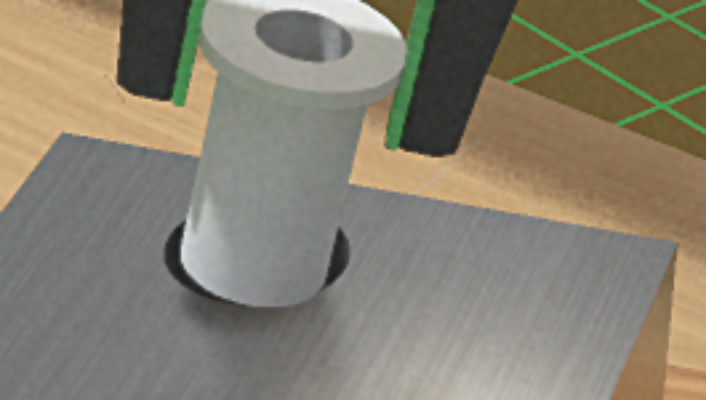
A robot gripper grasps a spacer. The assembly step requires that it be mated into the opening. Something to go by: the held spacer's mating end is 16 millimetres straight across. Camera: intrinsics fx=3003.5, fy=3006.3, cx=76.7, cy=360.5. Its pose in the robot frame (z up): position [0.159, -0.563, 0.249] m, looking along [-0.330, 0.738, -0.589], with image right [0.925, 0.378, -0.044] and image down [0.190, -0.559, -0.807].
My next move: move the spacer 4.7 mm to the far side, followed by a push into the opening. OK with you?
Not yet. Tilt the spacer's back end 11 deg left, pivoting on its tip. Then make that move, and slide it straight in.
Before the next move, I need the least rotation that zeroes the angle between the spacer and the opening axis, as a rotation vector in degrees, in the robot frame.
[3, -10, 0]
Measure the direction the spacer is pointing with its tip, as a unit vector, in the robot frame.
[-0.18, -0.06, -0.98]
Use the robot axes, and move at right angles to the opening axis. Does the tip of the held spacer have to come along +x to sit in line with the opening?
no
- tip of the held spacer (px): [253, 263]
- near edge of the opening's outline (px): [257, 305]
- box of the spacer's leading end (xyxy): [180, 221, 325, 307]
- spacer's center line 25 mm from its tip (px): [297, 67]
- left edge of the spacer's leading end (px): [180, 252]
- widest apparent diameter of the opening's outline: 187 px
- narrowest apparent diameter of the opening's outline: 105 px
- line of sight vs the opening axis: 56 deg
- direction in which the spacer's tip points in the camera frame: [-0.15, 0.79, 0.59]
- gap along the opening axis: 1.7 mm
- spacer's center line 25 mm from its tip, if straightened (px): [250, 63]
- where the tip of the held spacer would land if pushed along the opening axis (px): [253, 276]
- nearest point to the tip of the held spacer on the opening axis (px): [256, 239]
